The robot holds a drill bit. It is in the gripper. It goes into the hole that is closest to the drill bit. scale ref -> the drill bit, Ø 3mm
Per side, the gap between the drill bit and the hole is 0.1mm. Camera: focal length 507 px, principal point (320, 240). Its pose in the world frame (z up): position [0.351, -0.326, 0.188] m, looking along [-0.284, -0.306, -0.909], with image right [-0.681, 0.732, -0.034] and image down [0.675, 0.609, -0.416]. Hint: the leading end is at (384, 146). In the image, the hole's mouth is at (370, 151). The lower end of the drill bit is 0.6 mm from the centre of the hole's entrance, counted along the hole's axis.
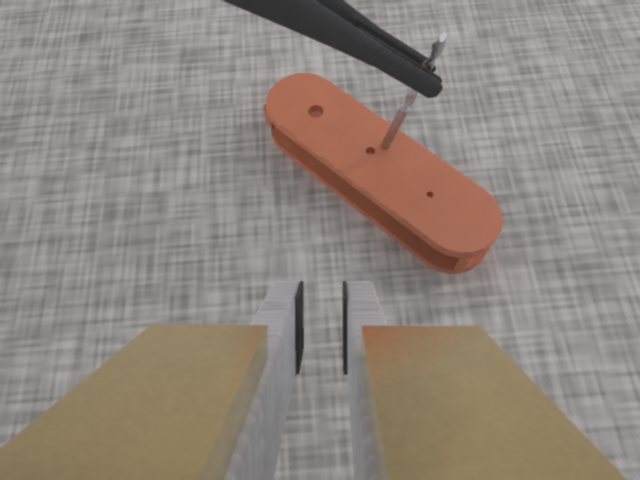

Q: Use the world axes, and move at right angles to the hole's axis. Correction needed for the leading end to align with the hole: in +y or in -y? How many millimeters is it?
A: -y, 2.6 mm
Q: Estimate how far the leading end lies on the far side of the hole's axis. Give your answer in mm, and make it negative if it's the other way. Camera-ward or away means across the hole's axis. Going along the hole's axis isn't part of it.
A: 2.0
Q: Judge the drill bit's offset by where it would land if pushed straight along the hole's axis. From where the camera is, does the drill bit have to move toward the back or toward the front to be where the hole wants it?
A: front
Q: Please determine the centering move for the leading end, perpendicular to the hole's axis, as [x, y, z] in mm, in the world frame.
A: [4.2, -2.6, 0.0]
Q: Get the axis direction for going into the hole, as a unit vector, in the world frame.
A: [0.00, 0.00, -1.00]
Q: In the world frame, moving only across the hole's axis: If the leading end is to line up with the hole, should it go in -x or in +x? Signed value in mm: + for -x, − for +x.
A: -4.2
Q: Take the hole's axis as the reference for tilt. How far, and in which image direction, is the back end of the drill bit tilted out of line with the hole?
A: 10° to the right
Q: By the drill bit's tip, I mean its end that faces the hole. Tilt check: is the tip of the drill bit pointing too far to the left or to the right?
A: left
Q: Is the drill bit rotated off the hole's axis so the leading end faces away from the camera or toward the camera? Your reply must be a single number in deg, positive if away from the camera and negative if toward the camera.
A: 8
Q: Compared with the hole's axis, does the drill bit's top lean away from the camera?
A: No
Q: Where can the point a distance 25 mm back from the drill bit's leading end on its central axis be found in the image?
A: (404, 108)
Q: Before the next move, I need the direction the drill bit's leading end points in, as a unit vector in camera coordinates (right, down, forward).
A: [-0.11, 0.26, 0.96]
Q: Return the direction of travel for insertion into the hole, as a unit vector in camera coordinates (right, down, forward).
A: [0.03, 0.42, 0.91]
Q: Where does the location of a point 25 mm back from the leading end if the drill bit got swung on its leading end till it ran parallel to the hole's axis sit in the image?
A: (391, 96)
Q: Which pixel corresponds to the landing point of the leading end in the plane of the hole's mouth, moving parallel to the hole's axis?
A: (384, 147)
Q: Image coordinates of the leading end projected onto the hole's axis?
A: (370, 149)
